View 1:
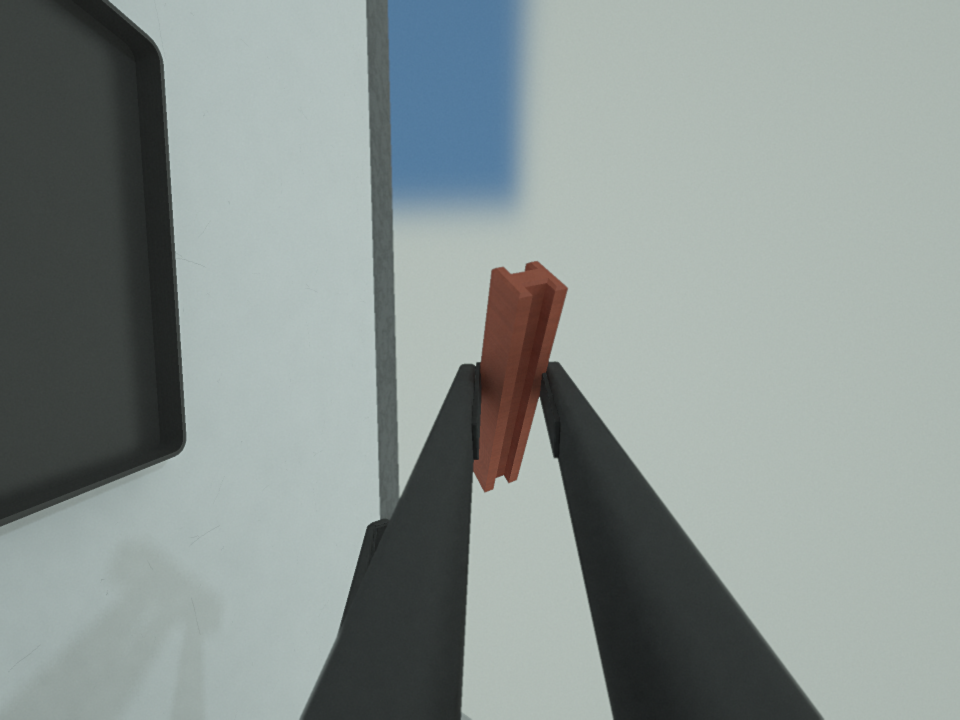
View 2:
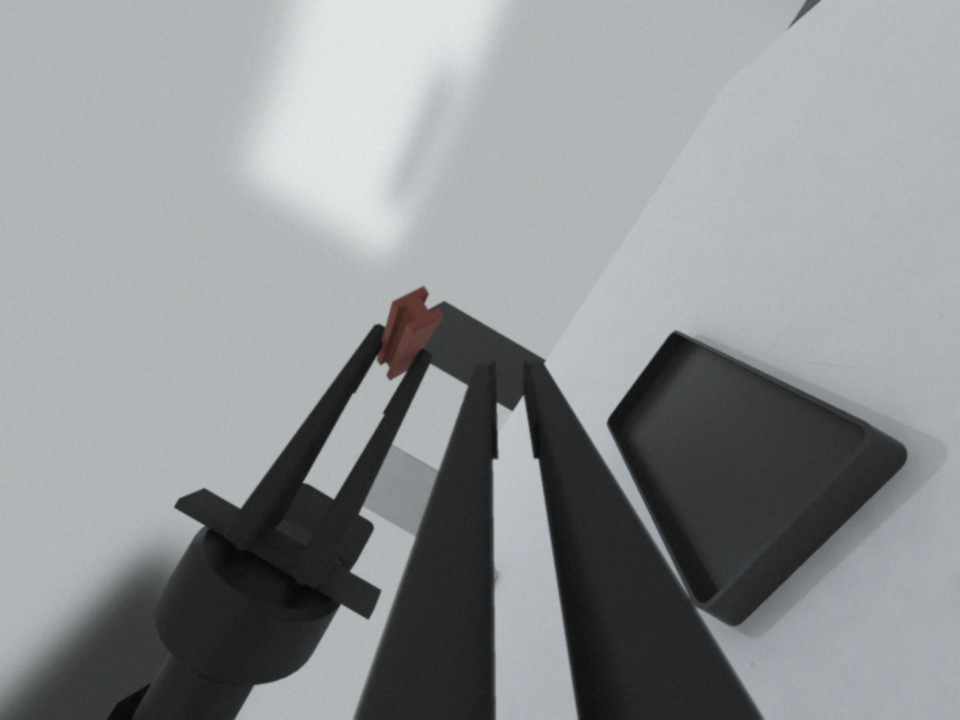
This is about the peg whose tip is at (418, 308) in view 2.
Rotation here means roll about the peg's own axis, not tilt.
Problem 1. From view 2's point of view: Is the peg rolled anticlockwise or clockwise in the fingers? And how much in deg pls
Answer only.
26.5° clockwise

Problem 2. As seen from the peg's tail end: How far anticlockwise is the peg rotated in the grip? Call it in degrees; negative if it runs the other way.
26.5

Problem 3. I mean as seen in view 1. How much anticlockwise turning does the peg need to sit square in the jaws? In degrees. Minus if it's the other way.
-26.5

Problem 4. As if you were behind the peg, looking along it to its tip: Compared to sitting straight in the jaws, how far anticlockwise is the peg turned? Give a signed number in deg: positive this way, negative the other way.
26.5
